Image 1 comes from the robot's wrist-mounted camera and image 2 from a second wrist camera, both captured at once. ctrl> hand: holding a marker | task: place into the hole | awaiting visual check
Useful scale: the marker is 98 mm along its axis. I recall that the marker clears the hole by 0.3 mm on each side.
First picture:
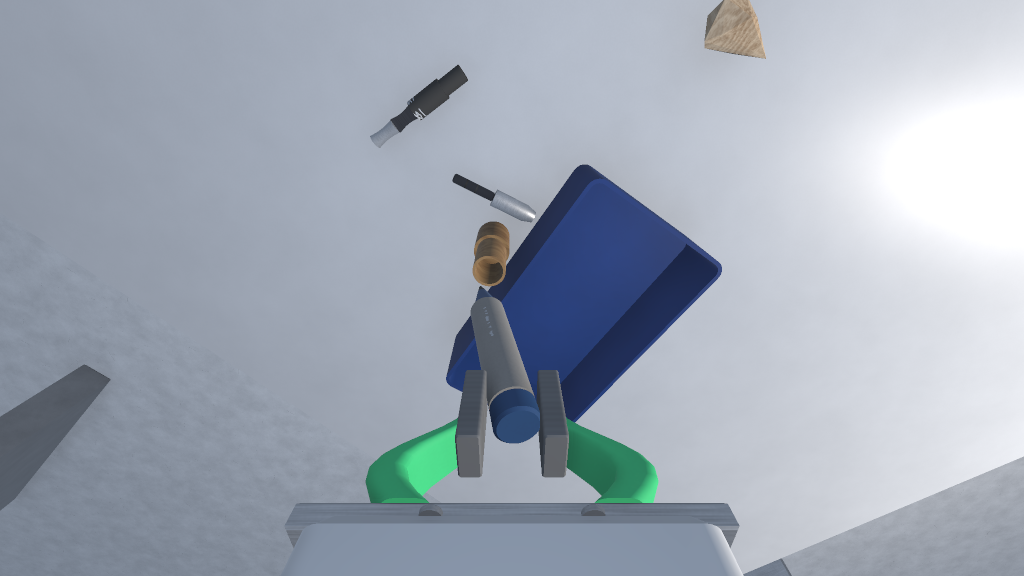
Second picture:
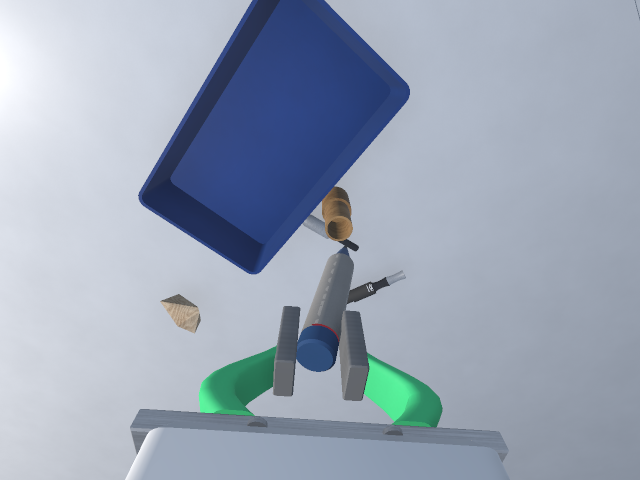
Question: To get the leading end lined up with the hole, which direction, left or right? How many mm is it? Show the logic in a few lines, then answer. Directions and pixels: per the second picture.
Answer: Leading end at (345, 246), hole at (338, 228)
Gap along the axis ≈ 24.3 mm
Pushed straight in, it lands at (343, 230)
Its miss has a component of 3.9 px right
Scale that way ≈ 1.41 px/mm
Offset = 3.9 / 1.41 = 2.8 mm
Answer: Left, 2.8 mm
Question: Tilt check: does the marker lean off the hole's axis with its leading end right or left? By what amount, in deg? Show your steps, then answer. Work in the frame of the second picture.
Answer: Leading end at (345, 246)
50 mm back along its center line: (333, 288)
If it were straight, that would be at (352, 292)
The difference has a component of 17.9 px left
At about 1.98 px/mm, that's 17.9 / 1.98 = 9.0 mm
Its tail end leans asin(9.0 / 50) = 10° that way, so its leading end points right
Answer: Right, 10°
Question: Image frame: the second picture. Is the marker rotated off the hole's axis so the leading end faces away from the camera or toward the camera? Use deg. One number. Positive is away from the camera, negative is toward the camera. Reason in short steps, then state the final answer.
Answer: Leading end at (345, 246)
50 mm back along its center line: (333, 288)
If it were straight, that would be at (352, 292)
The difference has a component of 5.0 px toward the camera
At about 1.63 px/mm, that's 5.0 / 1.63 = 3.1 mm
Its tail end leans asin(3.1 / 50) = 4° that way, so its leading end points away from the camera
Answer: 4
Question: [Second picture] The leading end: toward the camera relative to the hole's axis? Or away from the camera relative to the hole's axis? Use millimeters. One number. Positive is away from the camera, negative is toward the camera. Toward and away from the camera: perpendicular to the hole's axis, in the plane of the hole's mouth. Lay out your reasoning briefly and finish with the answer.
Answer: The second picture: leading end at (345, 246), hole at (338, 228)
The first picture: leading end at (480, 287), hole at (489, 271)
Let g be the gap along the axis, d the offset away from the second picture's camera, and s the offset to the right in the second picture
s ≈ 2.7 mm
In the second picture it looks 11.9 mm out along the axis: 0.41 g + 0.91 d - 0.01 s = 11.9
In the first picture it looks 9.1 mm out along the axis: 0.41 g - 0.84 d + 0.35 s = 9.1
Solving: g = 24.3 mm, d = 2.2 mm
Answer: 2.2
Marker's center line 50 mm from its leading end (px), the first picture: (494, 340)
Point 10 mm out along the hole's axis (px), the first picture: (488, 278)
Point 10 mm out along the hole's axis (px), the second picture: (339, 234)
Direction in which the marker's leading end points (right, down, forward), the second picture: [0.19, -0.40, 0.90]
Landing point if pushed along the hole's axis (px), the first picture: (483, 269)
